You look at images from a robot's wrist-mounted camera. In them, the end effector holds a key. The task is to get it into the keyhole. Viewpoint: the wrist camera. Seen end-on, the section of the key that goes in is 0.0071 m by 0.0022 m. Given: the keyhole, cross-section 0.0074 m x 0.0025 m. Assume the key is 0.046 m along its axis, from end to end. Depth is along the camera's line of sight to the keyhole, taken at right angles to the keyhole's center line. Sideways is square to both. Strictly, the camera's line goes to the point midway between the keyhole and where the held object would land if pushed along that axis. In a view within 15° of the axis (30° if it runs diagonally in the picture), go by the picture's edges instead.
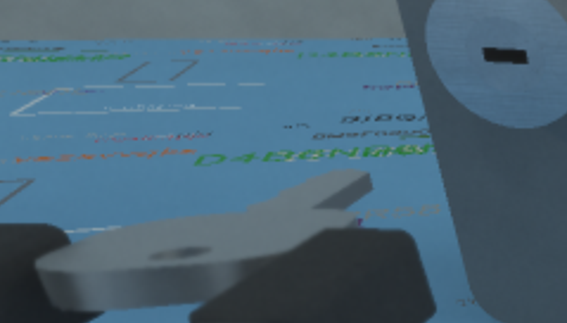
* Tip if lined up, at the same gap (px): (348, 130)
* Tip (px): (345, 177)
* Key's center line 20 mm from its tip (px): (287, 212)
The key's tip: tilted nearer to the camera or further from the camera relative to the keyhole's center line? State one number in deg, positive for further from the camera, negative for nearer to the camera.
19
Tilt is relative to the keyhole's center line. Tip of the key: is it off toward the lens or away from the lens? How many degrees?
Away from the lens, 19°
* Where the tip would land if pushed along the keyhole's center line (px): (500, 91)
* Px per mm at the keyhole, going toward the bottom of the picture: 6.6
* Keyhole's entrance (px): (505, 55)
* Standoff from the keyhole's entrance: 46 mm
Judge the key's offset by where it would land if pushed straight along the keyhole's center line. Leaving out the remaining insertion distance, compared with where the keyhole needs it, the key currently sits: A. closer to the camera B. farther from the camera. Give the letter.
B
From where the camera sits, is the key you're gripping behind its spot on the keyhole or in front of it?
Behind
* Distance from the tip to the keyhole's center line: 7 mm
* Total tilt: 19°
